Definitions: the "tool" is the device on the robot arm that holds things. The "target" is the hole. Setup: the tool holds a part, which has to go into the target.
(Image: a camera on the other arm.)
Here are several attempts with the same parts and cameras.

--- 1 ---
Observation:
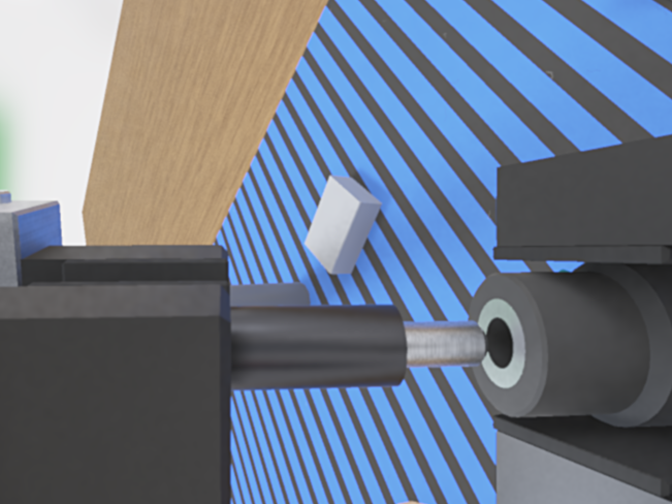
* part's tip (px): (479, 343)
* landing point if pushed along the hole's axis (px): (499, 342)
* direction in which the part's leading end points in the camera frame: [1.00, 0.00, 0.08]

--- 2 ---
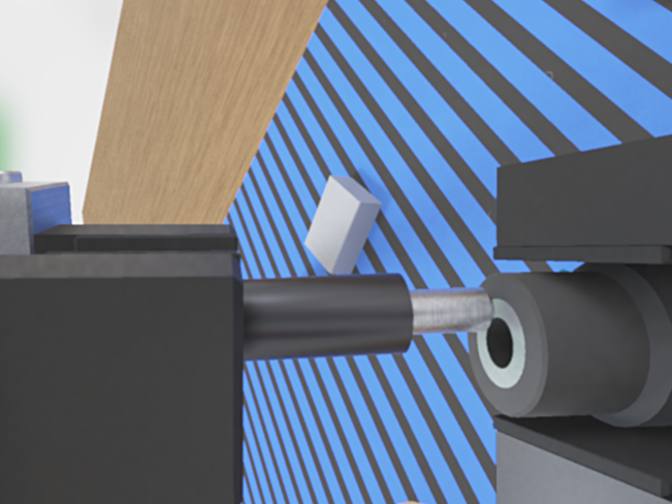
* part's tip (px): (486, 308)
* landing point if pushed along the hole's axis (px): (498, 308)
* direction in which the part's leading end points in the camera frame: [1.00, -0.04, 0.05]

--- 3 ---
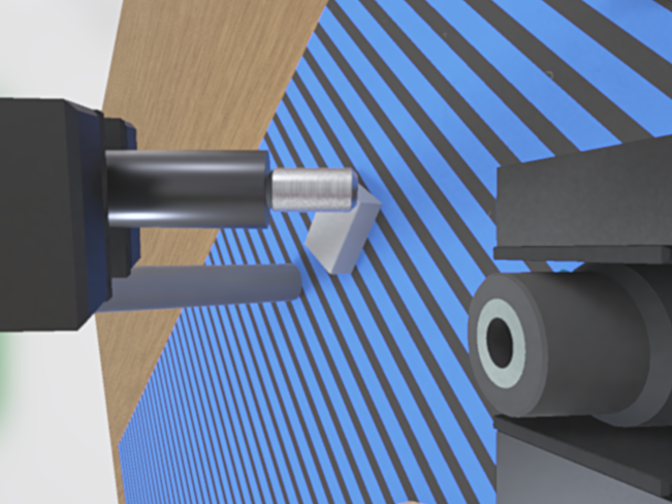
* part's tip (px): (356, 190)
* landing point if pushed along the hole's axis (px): (493, 191)
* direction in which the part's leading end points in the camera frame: [1.00, 0.02, -0.10]

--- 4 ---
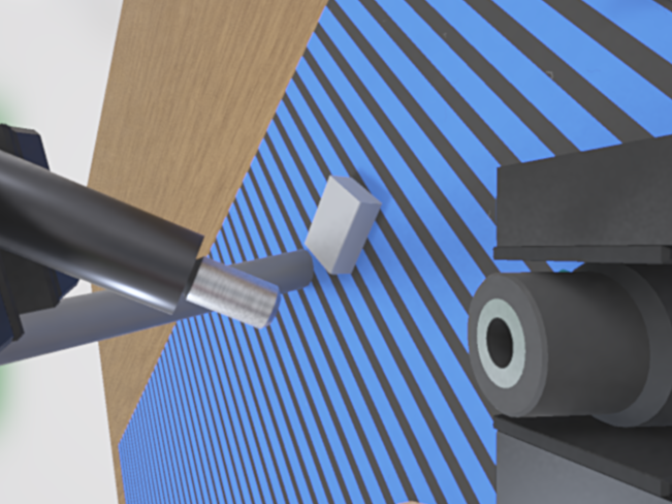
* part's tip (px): (274, 309)
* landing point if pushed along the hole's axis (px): (499, 306)
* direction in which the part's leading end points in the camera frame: [0.91, 0.38, 0.15]

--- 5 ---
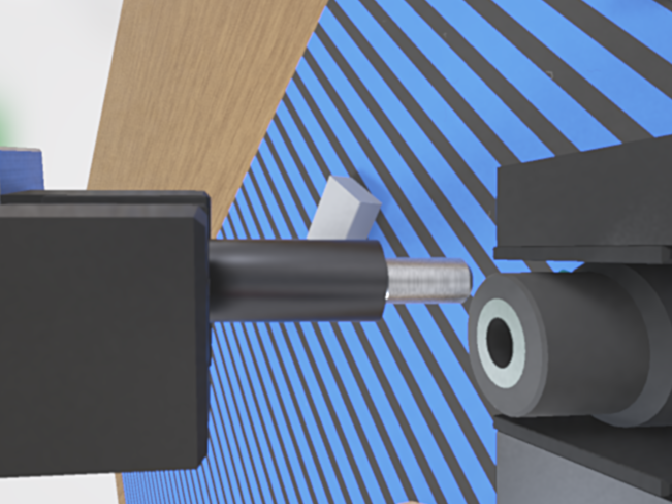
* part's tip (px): (466, 280)
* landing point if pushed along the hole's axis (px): (504, 280)
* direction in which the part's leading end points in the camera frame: [1.00, 0.00, 0.04]

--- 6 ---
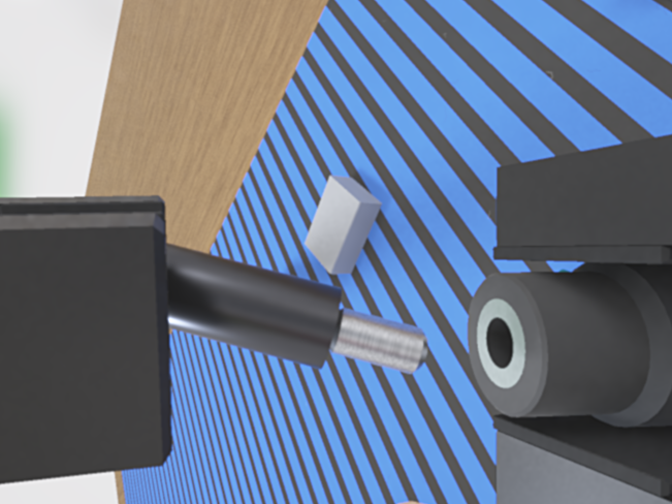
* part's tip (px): (422, 352)
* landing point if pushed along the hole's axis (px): (510, 350)
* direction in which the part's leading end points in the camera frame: [0.97, 0.25, -0.06]

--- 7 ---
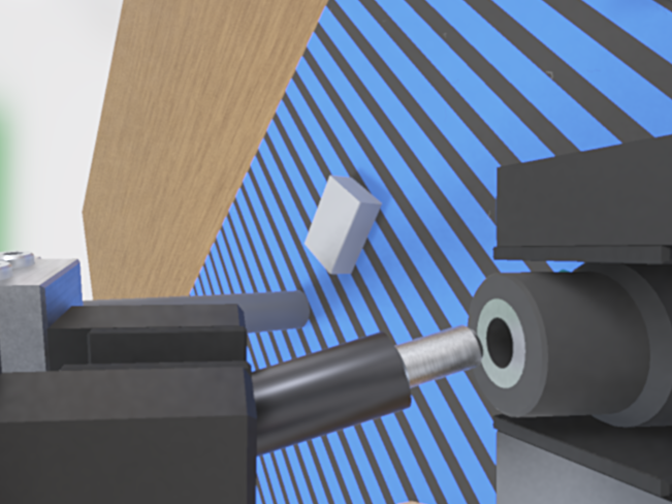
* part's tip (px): (475, 343)
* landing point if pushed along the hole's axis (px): (489, 343)
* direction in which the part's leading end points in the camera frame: [0.96, -0.28, 0.06]

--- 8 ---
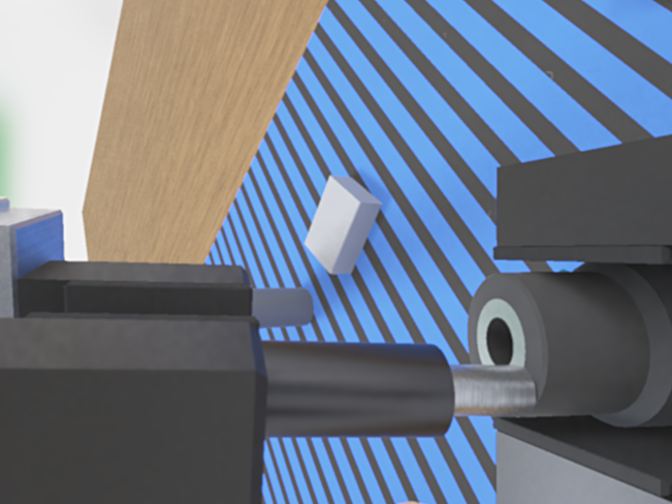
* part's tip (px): (526, 390)
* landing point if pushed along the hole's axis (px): (528, 390)
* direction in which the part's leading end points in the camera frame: [0.99, 0.04, 0.12]
